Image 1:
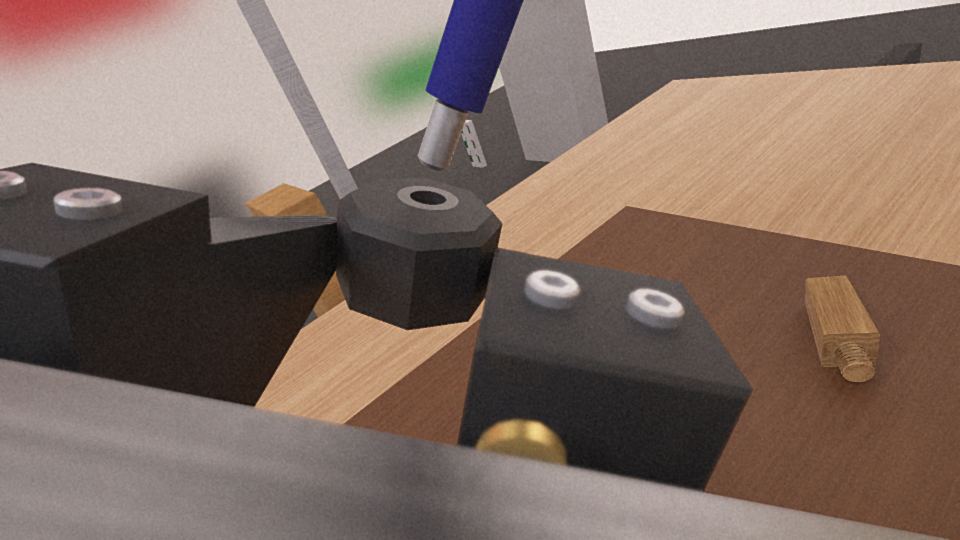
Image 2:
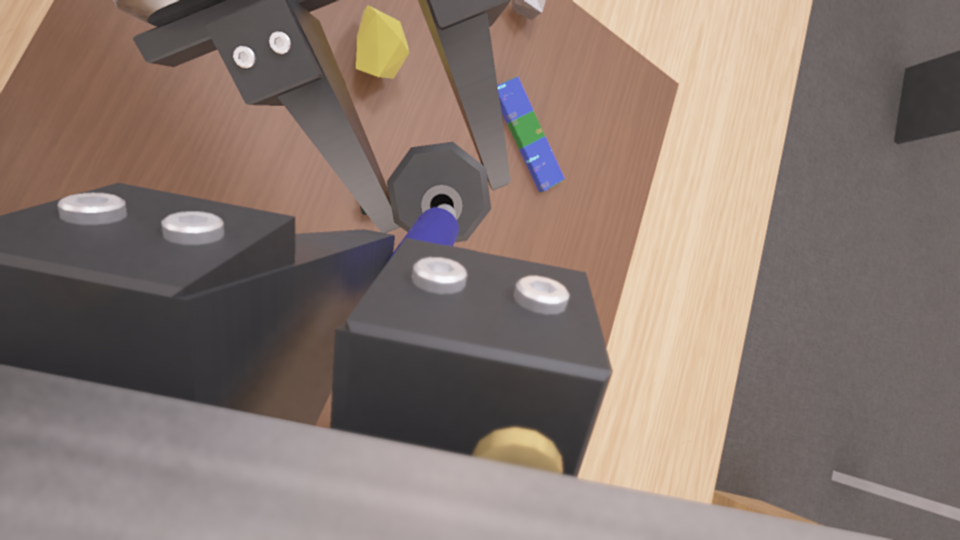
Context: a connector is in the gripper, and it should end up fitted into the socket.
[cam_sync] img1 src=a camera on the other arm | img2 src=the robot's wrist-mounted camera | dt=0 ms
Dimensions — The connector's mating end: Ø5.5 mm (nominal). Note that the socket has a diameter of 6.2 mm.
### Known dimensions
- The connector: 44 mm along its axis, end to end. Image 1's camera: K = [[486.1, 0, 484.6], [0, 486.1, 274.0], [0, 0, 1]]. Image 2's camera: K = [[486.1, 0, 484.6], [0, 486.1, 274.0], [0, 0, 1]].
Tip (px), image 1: [431, 165]
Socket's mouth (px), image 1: [428, 197]
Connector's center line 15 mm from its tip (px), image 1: [462, 76]
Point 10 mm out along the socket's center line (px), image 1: [434, 139]
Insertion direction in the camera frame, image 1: [-0.16, 0.85, 0.49]
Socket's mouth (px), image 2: [441, 205]
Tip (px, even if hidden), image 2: [445, 214]
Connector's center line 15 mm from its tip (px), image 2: [434, 233]
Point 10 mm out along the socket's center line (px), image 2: [441, 210]
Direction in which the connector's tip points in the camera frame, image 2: [0.09, -0.39, 0.92]
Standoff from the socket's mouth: 0.005 m
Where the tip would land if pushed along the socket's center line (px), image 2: [445, 212]
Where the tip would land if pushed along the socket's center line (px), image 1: [428, 193]
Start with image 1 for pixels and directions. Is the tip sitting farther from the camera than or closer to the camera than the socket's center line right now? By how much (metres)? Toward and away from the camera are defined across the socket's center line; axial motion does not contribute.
0.002 m farther
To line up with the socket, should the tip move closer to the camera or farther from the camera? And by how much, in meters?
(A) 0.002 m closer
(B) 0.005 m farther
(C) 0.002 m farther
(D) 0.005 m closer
A
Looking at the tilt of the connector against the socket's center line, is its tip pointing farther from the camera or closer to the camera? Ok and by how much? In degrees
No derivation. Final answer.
4° closer
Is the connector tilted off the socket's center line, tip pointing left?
Yes
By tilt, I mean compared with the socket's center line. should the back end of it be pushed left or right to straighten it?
left
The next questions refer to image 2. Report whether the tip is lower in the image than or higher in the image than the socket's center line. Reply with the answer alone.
Lower
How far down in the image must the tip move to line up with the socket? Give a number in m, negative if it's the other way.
-0.002
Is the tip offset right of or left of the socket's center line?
Right
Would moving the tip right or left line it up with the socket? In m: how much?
0.001 m left
